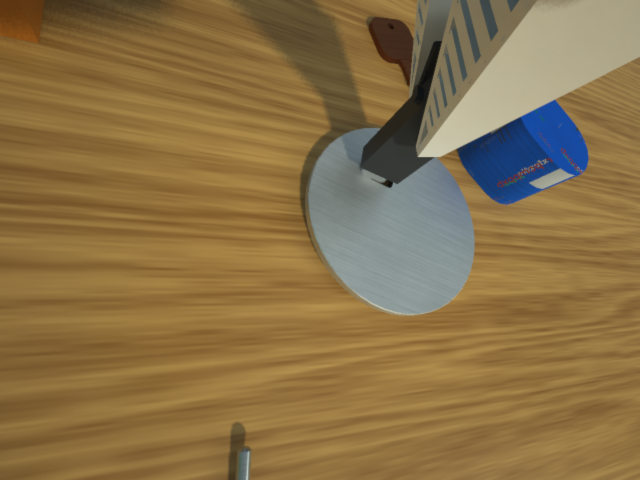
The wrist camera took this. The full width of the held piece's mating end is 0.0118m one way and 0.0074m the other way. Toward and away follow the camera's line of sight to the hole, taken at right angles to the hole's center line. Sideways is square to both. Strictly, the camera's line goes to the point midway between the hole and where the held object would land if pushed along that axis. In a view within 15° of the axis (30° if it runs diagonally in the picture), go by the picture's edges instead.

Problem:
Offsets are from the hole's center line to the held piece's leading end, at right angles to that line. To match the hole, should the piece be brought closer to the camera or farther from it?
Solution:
Farther
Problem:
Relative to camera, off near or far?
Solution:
Near
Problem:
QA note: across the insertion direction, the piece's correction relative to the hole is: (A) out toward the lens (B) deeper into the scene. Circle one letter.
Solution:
B
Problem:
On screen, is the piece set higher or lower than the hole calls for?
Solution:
higher
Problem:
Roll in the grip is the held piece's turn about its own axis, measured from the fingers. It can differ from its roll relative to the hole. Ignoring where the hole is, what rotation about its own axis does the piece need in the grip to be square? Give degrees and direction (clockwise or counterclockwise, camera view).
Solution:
13° counterclockwise
